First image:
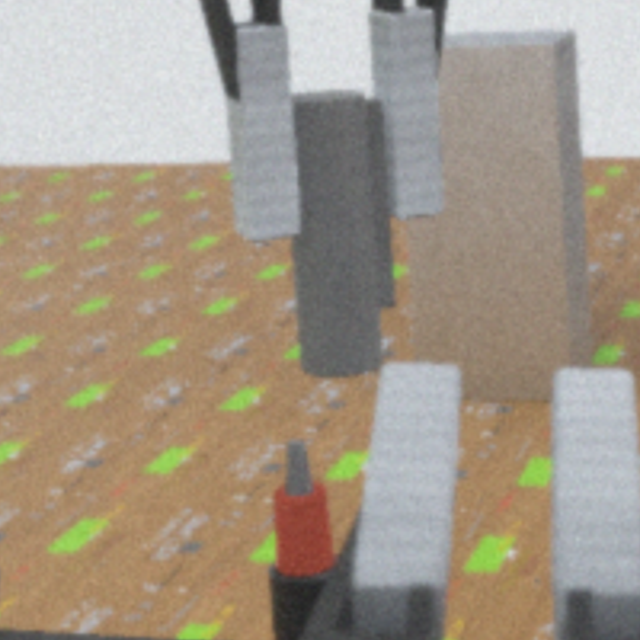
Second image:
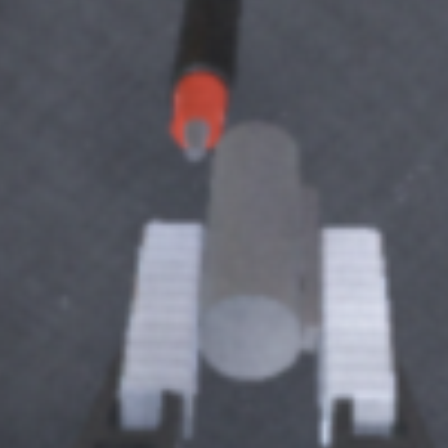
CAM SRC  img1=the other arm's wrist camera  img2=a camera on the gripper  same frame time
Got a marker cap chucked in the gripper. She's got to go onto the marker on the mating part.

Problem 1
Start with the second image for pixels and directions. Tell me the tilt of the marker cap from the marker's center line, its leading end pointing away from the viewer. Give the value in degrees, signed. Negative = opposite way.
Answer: 0
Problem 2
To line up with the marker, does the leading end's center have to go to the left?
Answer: Yes
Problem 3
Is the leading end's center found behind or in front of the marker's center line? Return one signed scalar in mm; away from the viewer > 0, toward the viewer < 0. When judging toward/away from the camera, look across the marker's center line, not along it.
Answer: -5
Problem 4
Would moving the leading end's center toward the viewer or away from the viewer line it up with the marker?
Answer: Away
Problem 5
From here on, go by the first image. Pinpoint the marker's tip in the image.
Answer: (295, 442)
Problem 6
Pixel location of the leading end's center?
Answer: (342, 366)
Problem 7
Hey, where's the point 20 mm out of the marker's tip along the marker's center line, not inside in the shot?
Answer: (285, 309)
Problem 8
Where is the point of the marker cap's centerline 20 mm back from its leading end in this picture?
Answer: (332, 235)
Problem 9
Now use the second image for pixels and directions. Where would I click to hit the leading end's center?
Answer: (256, 157)
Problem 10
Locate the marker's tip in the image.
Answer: (193, 153)
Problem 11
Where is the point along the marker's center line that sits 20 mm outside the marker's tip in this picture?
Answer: (184, 228)
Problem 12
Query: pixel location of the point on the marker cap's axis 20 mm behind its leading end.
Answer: (253, 235)
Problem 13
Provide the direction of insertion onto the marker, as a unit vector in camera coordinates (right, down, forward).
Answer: [0.01, -0.44, 0.90]
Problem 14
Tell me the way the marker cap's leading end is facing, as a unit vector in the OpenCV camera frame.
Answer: [0.01, -0.44, 0.90]
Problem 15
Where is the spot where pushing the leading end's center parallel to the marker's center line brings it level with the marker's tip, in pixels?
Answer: (257, 128)
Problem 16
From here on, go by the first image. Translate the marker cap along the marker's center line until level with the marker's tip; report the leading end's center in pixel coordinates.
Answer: (346, 420)
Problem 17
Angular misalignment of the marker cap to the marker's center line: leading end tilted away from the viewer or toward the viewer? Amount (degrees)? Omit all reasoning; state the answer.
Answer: 0 degrees
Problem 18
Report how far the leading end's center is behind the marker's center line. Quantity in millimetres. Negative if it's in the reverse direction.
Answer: 8
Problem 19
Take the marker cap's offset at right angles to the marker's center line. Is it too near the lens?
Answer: No
